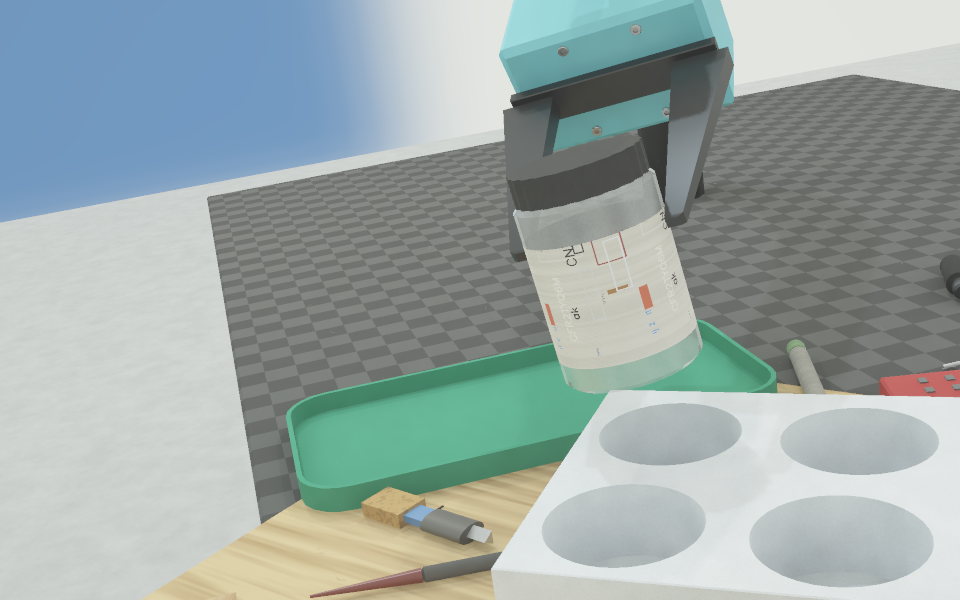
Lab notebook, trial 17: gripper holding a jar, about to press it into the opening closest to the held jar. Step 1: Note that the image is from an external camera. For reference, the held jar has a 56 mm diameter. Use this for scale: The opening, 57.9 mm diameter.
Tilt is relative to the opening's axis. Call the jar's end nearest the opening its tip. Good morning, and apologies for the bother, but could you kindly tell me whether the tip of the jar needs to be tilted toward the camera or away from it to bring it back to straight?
Away
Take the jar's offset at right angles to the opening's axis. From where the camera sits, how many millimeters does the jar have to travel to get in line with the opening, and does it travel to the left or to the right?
11.2 mm, to the right
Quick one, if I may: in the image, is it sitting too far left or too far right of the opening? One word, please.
left
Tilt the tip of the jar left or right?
Left
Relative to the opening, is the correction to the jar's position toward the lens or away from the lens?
Away from the lens
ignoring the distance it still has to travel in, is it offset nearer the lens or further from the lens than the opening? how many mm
nearer the lens, 5.9 mm
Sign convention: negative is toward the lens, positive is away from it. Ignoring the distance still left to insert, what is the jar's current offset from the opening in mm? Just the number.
-5.9
